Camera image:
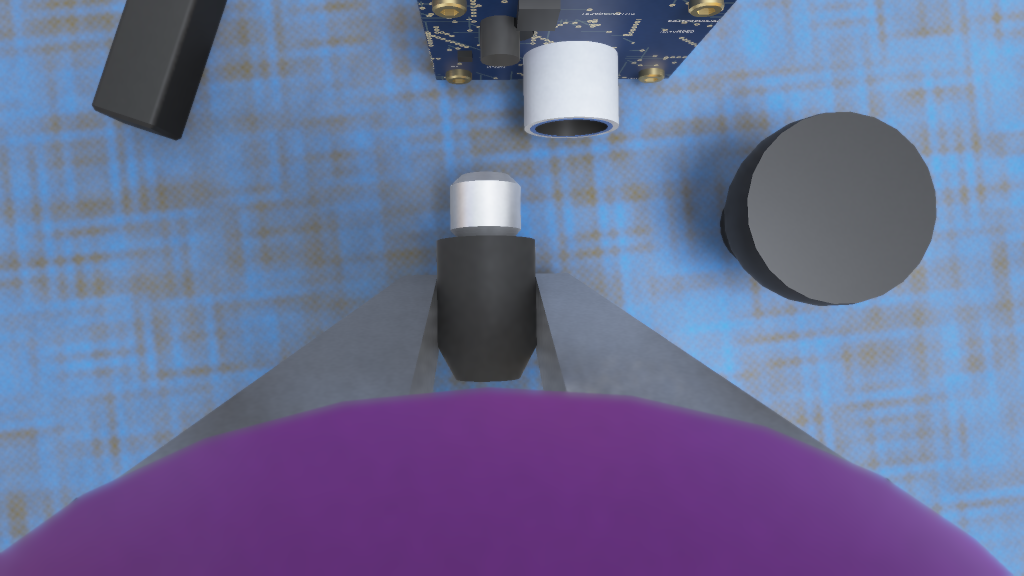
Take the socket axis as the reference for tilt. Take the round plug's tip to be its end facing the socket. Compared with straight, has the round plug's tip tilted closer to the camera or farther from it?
Farther from the camera.
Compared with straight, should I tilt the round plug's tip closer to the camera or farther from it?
Closer to the camera.
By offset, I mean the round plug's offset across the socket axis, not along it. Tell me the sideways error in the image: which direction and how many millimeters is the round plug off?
Left, 19 mm
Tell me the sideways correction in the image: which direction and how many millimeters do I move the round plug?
Right, 19 mm
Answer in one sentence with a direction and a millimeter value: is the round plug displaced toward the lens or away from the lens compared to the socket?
It is displaced 3 mm away from the lens.
